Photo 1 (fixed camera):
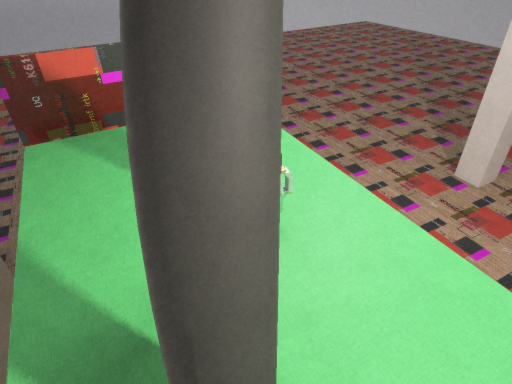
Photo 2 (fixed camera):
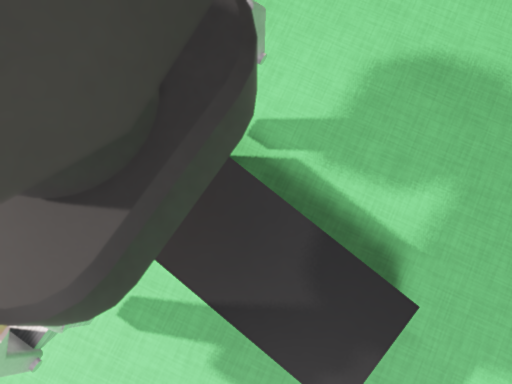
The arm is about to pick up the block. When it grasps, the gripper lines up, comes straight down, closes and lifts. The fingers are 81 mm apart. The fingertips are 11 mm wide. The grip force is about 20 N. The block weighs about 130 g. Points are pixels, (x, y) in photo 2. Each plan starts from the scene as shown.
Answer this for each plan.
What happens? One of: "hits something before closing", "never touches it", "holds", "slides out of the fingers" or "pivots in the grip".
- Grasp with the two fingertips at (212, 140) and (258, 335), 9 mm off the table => hits something before closing
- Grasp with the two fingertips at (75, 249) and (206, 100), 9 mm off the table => never touches it
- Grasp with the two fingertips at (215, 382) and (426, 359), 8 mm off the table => slides out of the fingers
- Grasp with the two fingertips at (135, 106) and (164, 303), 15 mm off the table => slides out of the fingers
